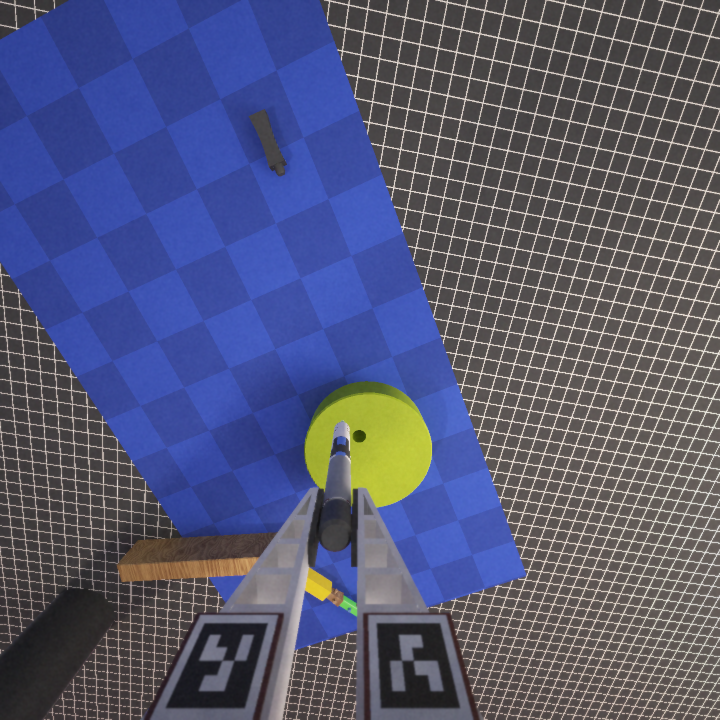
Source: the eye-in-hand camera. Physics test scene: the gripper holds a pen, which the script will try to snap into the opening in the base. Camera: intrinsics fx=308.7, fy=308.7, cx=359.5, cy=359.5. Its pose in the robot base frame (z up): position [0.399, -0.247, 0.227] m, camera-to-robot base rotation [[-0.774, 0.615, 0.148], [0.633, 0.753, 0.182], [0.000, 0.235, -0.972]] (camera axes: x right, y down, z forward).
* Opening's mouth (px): (359, 436)
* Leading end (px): (342, 420)
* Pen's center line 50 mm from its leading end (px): (340, 444)
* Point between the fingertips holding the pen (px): (338, 497)
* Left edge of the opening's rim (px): (352, 435)
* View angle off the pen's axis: 14 deg
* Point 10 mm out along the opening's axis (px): (359, 443)
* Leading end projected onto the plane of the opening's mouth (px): (343, 415)
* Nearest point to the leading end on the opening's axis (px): (359, 441)
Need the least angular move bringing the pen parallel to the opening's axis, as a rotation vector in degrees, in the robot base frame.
[-7, 9, 0]
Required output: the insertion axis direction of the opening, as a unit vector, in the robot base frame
[0.00, 0.00, -1.00]
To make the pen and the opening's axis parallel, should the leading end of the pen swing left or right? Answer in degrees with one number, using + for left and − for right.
-2
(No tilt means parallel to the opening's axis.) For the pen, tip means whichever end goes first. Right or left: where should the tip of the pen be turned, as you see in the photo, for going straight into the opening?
right
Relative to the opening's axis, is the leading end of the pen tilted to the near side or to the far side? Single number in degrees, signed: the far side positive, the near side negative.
+11
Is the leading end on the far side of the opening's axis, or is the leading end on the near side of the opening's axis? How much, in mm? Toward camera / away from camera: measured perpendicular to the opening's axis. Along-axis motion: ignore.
Near side, 14.8 mm
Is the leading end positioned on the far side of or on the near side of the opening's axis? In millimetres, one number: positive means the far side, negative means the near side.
-14.8
